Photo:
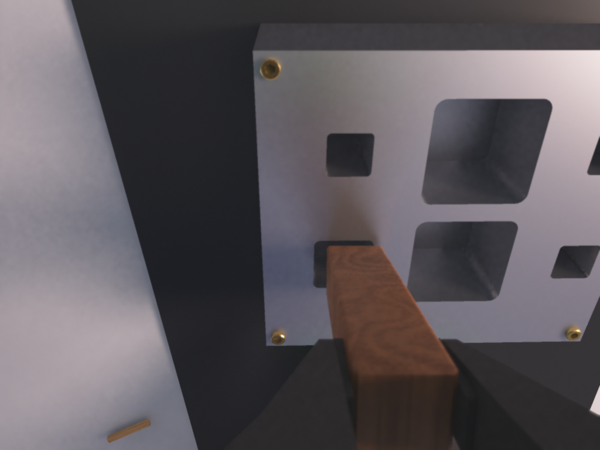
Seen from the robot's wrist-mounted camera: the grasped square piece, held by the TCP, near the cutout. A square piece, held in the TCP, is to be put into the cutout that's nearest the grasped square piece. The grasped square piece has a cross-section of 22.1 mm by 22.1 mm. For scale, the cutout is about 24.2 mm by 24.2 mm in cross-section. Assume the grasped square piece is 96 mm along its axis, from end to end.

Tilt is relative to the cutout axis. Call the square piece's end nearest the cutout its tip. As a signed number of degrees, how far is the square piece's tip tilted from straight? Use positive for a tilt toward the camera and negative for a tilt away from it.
-18°
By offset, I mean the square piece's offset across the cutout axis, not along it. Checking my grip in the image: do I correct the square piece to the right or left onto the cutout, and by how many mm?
Left, 3.9 mm
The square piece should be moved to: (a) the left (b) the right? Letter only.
a
